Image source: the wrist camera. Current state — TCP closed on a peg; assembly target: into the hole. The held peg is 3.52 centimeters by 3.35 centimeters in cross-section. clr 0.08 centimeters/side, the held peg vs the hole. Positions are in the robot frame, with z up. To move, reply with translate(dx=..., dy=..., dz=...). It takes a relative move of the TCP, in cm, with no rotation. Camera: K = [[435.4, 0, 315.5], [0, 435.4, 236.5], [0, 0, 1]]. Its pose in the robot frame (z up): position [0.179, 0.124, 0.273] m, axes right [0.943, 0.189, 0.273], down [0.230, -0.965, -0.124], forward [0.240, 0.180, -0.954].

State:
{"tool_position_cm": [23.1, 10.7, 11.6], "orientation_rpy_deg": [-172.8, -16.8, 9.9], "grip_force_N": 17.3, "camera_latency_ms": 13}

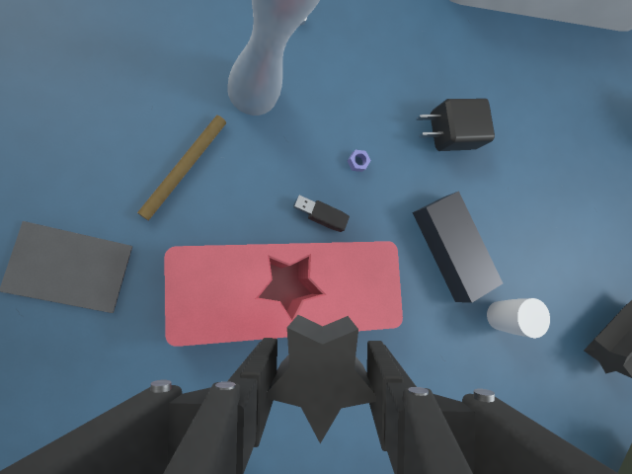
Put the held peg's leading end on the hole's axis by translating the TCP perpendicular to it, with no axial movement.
translate(dx=-0.6, dy=2.8, dz=0.0)
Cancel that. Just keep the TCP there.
translate(dx=0.0, dy=0.0, dz=0.0)
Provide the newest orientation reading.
[-172.8, -16.8, 9.9]
